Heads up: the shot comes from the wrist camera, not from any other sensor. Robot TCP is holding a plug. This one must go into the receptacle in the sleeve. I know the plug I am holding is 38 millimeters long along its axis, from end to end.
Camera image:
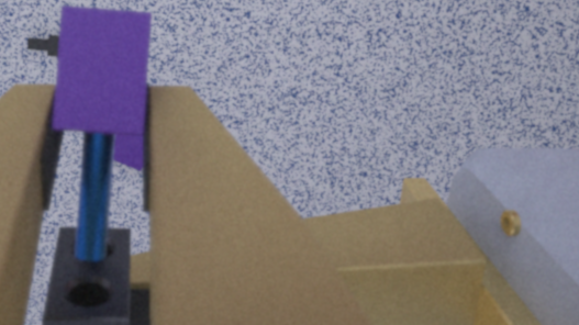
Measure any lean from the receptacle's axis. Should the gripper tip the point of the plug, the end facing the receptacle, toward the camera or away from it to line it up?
Away from it
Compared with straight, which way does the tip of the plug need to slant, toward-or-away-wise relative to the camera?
Away from the camera
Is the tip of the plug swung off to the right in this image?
No.
